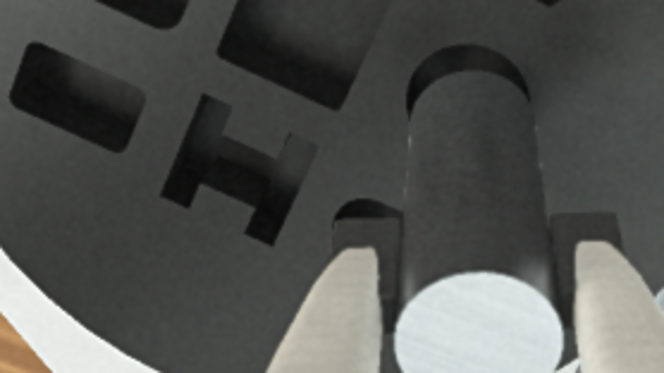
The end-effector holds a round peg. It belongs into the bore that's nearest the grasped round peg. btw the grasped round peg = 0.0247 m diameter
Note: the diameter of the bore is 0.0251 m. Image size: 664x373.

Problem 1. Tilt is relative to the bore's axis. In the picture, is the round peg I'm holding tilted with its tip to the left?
Yes

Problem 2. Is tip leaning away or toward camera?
toward

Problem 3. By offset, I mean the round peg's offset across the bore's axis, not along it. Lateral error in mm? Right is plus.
2 mm

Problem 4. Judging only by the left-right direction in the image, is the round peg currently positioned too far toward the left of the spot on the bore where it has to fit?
No

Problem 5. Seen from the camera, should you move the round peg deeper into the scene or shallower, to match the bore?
Shallower

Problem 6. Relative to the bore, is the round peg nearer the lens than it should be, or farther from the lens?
Farther
